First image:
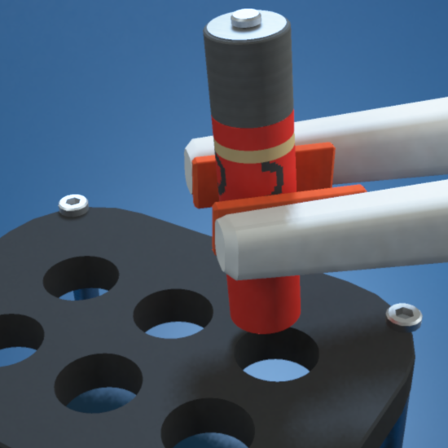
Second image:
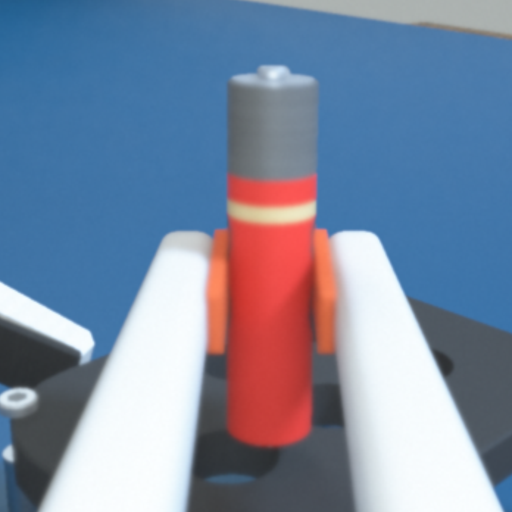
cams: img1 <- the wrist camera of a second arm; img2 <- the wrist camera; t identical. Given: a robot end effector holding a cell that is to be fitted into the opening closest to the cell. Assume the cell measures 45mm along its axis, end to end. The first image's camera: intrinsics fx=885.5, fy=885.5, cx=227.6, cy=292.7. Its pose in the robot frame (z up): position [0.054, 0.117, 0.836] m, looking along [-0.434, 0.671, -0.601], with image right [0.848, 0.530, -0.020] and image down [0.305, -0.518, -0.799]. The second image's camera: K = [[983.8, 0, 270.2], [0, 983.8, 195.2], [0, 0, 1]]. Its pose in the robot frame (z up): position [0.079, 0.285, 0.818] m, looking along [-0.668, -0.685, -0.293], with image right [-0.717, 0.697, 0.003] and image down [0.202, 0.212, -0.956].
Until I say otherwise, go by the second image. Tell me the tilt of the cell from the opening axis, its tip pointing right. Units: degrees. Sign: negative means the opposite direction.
-1
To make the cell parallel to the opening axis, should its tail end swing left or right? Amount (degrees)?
1 degree left
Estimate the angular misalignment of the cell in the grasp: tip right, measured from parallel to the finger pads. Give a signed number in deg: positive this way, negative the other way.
-1
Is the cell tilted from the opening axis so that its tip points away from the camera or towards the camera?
Towards
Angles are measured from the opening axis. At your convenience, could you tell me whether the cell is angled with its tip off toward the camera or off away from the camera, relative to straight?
Toward
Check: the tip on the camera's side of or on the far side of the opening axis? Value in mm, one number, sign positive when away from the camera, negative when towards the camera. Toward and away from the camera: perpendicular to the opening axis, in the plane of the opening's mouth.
+0.3
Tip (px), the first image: (265, 313)
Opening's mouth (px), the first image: (276, 352)
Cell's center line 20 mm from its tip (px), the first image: (257, 197)
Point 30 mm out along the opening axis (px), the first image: (279, 172)
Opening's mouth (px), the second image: (230, 455)
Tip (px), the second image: (268, 428)
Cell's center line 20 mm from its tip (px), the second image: (270, 276)
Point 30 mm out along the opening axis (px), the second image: (228, 231)
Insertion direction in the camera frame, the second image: [0.00, 0.96, 0.29]
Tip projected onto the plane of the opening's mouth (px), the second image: (268, 453)
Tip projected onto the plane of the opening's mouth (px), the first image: (265, 332)
